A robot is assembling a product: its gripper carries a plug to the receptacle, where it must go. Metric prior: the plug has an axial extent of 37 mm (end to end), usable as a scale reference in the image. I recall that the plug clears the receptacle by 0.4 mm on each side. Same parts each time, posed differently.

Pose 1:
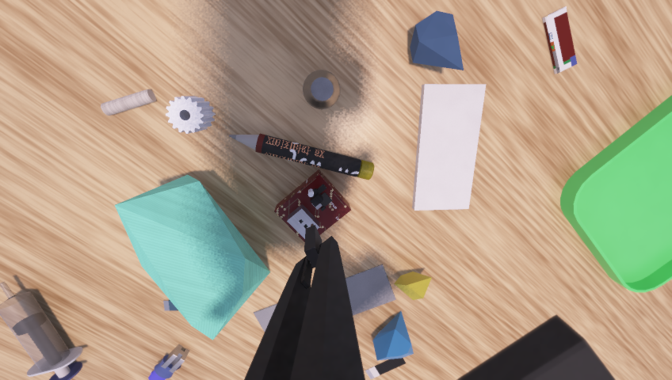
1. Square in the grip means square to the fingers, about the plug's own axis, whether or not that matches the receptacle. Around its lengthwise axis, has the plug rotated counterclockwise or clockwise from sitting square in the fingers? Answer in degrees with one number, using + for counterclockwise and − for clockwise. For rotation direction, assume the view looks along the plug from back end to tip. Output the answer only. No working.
-18.7
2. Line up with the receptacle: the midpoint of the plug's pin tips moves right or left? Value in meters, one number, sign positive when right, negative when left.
-0.007
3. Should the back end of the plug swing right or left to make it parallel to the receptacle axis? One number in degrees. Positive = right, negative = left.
0.0
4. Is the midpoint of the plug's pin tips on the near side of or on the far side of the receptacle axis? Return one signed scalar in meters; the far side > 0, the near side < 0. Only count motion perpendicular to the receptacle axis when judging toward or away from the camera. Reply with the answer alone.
-0.007
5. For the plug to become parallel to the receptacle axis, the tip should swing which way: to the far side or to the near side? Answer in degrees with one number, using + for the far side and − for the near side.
0.0
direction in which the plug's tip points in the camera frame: [-0.07, -0.29, 0.95]

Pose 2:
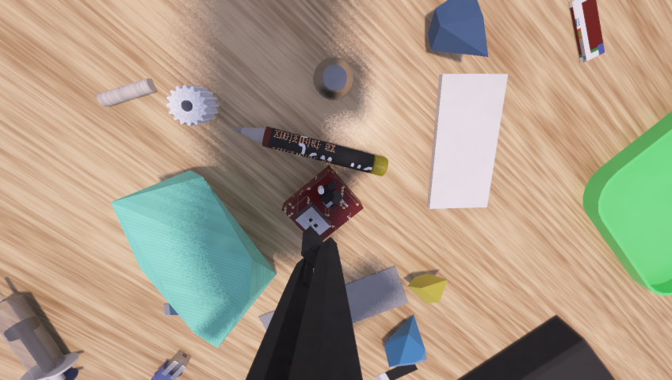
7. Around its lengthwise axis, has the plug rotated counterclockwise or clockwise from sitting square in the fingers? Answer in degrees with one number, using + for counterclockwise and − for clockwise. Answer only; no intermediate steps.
0.0
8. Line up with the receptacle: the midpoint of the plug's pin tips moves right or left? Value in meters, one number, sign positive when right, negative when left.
0.000
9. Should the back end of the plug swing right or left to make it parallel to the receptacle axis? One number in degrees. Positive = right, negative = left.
0.0
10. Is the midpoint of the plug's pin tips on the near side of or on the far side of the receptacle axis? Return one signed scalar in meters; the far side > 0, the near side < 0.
0.000
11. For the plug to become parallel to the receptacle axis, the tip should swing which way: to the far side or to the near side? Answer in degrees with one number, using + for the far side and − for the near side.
0.0
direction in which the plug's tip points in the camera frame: [-0.07, -0.29, 0.95]

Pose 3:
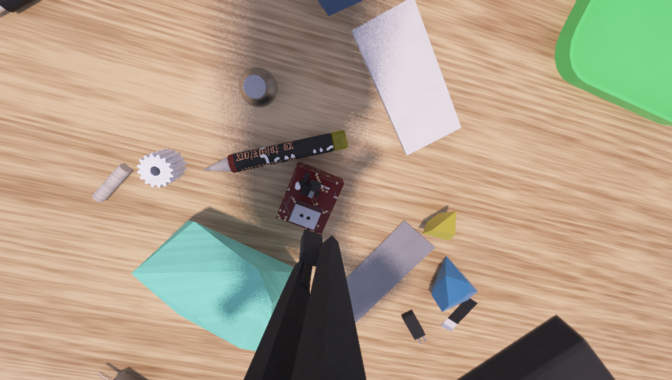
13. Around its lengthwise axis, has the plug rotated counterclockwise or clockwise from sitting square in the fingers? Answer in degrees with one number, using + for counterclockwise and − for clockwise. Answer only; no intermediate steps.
28.7
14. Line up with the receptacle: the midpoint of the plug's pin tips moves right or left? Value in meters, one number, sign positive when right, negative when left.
-0.005
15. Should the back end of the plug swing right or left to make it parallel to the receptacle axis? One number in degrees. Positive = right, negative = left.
0.0
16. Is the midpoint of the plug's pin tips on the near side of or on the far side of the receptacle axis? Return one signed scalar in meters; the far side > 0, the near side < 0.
-0.001
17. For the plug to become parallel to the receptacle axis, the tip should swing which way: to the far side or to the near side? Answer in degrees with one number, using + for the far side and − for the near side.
0.0
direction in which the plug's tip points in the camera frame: [-0.07, -0.29, 0.95]

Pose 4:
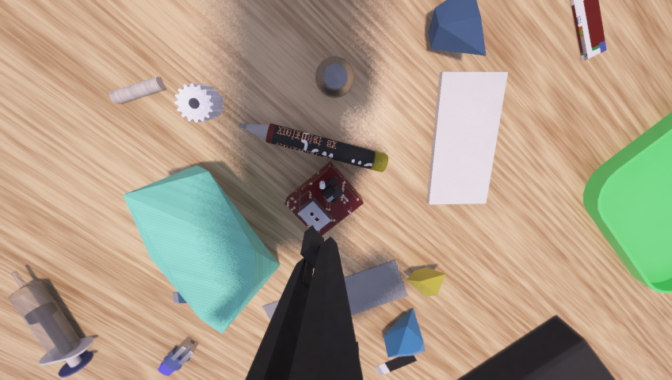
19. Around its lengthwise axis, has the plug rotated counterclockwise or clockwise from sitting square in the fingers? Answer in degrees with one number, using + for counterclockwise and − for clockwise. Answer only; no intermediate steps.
-0.1
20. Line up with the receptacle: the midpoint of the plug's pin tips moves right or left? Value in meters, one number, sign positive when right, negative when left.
-0.001
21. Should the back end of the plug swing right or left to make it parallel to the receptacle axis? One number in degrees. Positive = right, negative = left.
1.2
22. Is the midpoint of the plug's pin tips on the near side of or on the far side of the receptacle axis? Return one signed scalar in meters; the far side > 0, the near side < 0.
0.001
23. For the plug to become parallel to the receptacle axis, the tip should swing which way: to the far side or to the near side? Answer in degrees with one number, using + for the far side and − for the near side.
-1.3
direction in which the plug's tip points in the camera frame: [-0.02, -0.28, 0.96]

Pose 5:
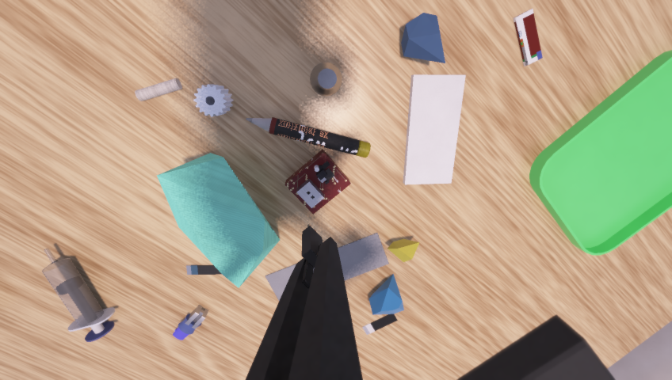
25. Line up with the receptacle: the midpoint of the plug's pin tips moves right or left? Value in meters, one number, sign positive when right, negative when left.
0.000
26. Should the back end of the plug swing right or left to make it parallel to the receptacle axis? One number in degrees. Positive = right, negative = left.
-0.1
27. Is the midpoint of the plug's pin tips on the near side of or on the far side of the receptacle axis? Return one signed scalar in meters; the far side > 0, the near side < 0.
0.000
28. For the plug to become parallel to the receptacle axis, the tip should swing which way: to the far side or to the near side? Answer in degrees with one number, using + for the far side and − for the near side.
0.1
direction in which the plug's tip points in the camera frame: [-0.10, -0.32, 0.94]

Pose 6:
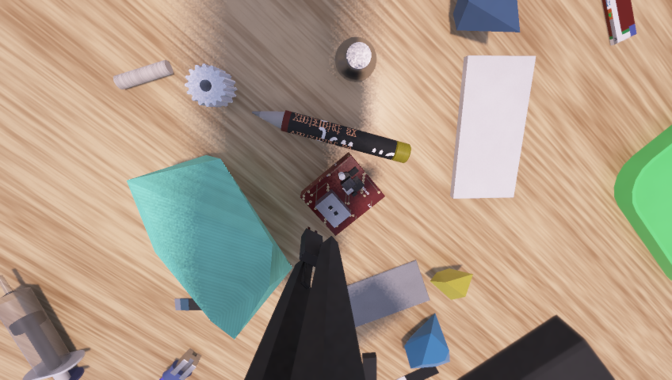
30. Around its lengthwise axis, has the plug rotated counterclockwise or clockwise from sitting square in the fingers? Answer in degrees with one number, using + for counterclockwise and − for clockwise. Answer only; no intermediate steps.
19.9
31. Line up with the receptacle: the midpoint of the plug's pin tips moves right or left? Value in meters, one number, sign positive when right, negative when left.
0.014
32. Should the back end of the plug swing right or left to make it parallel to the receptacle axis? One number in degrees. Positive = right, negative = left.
-0.7
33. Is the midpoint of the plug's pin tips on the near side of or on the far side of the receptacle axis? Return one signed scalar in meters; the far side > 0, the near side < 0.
0.011
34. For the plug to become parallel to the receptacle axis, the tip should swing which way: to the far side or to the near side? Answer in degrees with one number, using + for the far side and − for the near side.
2.0
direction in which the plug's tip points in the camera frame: [-0.07, -0.29, 0.95]

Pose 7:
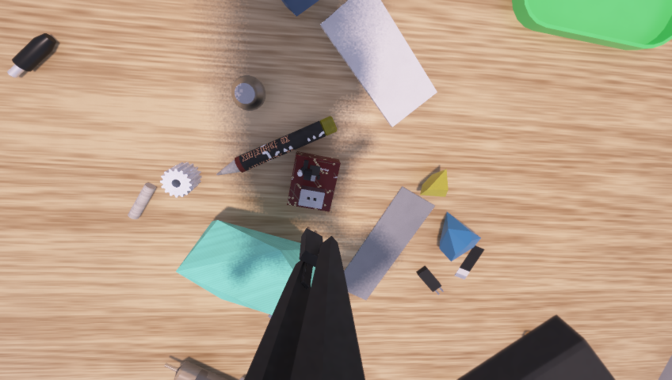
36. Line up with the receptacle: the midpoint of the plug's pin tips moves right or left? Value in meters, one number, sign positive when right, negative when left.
0.000
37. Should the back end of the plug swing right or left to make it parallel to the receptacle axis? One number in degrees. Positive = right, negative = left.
1.0
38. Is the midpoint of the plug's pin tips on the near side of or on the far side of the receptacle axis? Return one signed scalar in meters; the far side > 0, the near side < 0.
0.001
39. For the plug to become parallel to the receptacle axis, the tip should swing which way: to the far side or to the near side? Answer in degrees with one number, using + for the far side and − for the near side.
-1.8
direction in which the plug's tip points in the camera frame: [-0.07, -0.29, 0.95]

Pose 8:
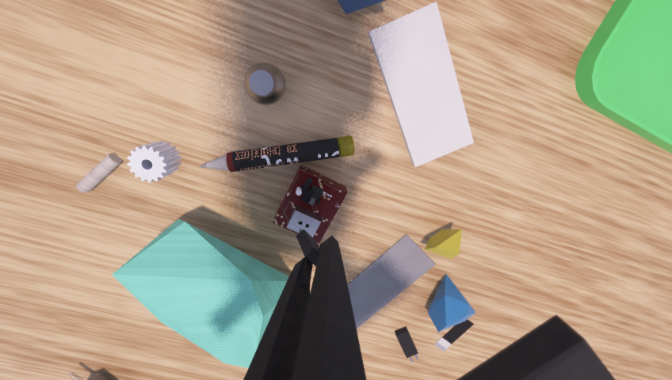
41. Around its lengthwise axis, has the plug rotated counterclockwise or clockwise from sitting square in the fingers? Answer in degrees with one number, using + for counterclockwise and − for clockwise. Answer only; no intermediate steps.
-0.6
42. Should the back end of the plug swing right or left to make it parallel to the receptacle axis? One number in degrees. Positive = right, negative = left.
-12.1
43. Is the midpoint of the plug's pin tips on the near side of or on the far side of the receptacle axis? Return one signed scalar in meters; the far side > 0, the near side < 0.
0.000
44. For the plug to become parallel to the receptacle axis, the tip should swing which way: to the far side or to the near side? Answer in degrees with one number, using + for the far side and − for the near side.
-4.8
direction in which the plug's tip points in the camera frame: [-0.28, -0.23, 0.93]
